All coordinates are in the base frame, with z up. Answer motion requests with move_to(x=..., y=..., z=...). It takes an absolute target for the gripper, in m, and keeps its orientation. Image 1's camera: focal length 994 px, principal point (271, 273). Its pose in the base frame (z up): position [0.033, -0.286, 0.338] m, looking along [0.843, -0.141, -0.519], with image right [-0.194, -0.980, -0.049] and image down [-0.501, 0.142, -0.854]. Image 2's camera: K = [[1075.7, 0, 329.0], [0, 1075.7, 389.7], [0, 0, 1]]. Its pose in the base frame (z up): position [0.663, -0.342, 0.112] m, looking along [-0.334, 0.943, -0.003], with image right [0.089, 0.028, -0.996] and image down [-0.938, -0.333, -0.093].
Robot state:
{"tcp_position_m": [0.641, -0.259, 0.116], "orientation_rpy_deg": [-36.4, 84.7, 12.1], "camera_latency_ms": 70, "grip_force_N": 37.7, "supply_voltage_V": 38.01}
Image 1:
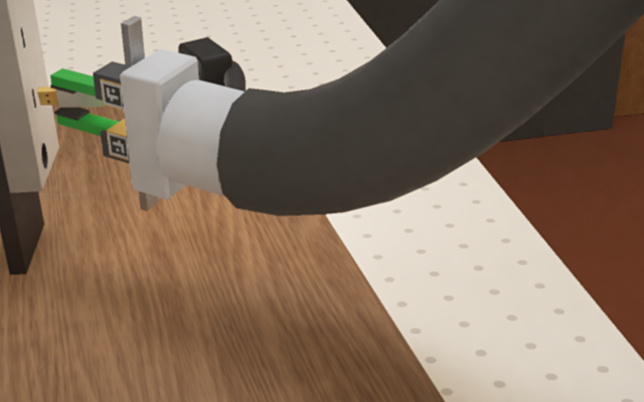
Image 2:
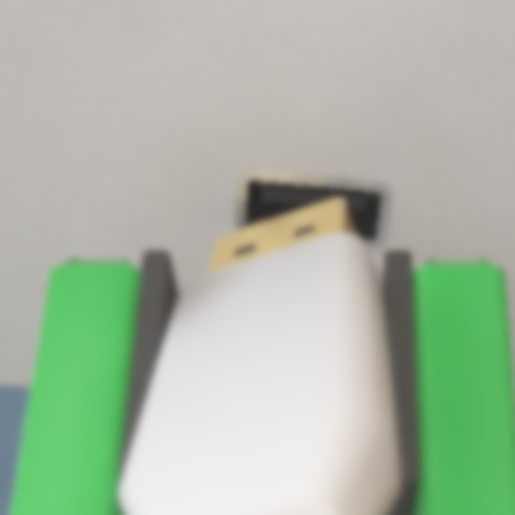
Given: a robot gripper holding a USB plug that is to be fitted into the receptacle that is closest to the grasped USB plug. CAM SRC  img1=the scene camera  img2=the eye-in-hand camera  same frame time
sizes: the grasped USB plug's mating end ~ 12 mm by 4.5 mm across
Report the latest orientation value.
[-36.4, 84.7, 12.1]
